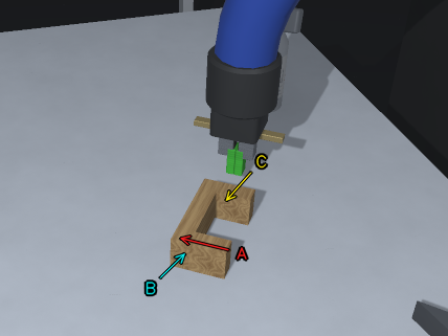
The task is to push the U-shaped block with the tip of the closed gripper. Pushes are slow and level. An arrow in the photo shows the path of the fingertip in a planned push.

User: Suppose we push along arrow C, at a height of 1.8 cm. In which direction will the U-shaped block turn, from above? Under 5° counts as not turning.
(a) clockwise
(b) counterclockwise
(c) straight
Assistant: c
